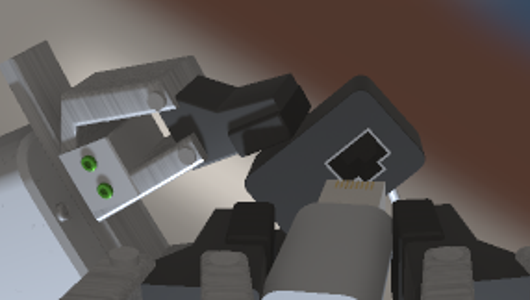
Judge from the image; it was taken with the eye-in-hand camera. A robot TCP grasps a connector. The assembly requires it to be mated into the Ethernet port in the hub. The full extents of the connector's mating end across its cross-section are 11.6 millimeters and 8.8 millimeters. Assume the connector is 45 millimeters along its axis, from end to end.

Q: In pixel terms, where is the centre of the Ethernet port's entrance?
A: (357, 158)
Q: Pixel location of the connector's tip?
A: (356, 194)
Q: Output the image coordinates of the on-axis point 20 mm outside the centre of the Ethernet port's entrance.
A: (357, 188)
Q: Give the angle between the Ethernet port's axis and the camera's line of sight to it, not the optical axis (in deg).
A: 18
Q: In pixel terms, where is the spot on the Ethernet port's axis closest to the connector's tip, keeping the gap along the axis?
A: (357, 185)
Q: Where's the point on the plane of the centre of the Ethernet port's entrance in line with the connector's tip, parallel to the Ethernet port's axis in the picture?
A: (356, 166)
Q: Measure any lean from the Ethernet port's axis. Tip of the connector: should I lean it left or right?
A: Left.
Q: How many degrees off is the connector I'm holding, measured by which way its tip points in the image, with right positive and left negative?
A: 7°
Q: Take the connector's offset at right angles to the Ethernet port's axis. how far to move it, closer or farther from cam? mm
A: closer, 2.0 mm
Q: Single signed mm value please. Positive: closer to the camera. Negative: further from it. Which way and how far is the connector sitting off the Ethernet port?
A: -2.0
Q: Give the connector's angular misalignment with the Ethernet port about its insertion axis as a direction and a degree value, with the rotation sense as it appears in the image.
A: clockwise 40 deg
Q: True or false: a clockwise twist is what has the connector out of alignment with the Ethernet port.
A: True
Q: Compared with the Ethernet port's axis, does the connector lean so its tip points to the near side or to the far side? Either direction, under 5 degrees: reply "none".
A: near side
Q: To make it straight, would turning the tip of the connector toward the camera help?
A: No
